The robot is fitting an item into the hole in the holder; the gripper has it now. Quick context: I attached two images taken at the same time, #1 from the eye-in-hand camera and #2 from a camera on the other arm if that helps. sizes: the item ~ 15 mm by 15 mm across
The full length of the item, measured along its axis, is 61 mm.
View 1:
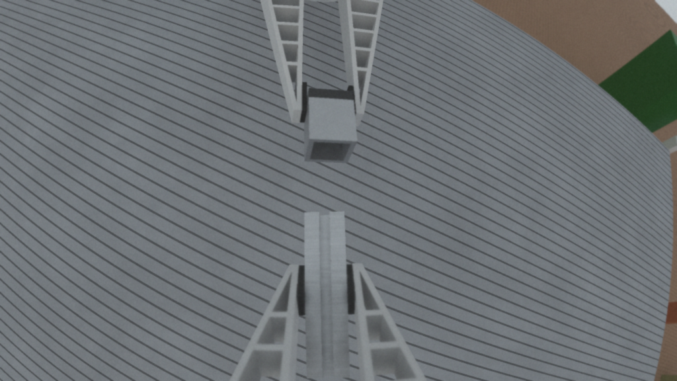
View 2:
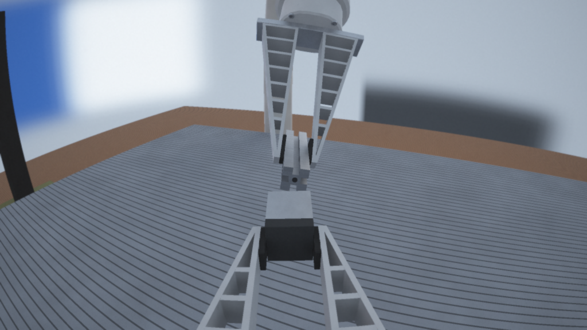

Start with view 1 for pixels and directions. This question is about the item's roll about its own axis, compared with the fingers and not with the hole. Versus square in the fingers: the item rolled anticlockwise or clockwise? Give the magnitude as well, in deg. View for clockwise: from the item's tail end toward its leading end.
0°
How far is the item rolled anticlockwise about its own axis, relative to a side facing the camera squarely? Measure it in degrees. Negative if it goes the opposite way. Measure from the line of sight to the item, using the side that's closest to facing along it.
1
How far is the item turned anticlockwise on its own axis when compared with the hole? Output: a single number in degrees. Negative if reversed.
10
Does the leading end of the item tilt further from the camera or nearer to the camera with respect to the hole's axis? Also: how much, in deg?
2° nearer
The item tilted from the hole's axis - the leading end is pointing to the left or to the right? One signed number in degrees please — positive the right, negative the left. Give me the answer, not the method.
1
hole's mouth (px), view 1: (329, 151)
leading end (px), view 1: (324, 217)
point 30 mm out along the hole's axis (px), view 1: (332, 219)
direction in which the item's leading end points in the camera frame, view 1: [-0.03, -0.93, 0.36]
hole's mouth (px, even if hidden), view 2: (289, 208)
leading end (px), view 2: (294, 179)
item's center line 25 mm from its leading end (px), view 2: (294, 161)
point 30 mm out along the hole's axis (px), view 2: (289, 177)
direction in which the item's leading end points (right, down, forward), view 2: [0.00, 0.44, -0.90]
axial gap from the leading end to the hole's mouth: 29 mm
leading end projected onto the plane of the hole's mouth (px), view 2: (295, 210)
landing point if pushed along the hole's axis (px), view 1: (322, 152)
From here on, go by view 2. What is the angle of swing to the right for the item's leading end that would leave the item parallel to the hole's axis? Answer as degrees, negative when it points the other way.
1
